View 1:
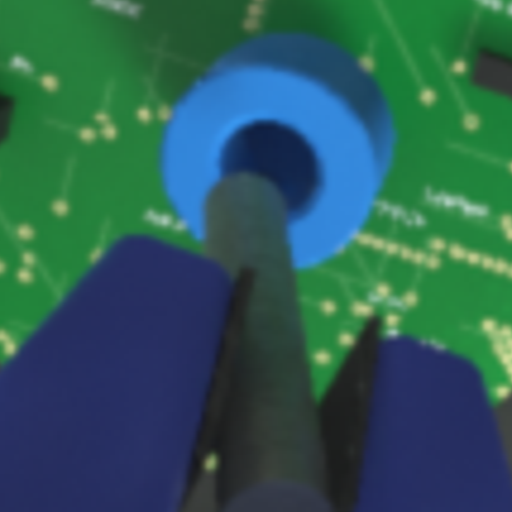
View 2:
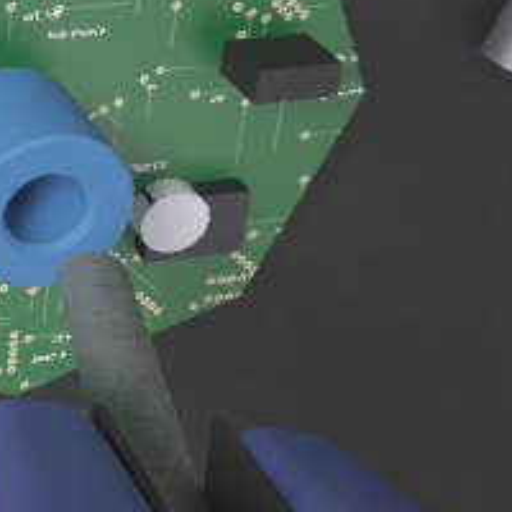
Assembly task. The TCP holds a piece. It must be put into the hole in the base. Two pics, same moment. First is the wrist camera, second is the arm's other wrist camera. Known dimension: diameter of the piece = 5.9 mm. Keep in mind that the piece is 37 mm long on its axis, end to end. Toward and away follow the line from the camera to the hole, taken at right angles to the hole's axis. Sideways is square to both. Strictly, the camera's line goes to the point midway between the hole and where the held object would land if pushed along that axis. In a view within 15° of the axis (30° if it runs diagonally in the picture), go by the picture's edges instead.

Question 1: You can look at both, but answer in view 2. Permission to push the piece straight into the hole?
No. Tilt the piece's rear end 13° right and 10° away from the camera, pivoting on its leading end. Then push it straight in.
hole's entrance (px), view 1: (267, 170)
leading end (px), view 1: (243, 210)
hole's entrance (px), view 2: (49, 215)
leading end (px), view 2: (92, 279)
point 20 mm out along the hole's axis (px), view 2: (175, 407)
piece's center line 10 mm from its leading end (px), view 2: (121, 377)
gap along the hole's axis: 8 mm
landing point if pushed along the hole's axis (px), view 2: (48, 211)
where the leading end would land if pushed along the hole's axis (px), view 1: (267, 175)
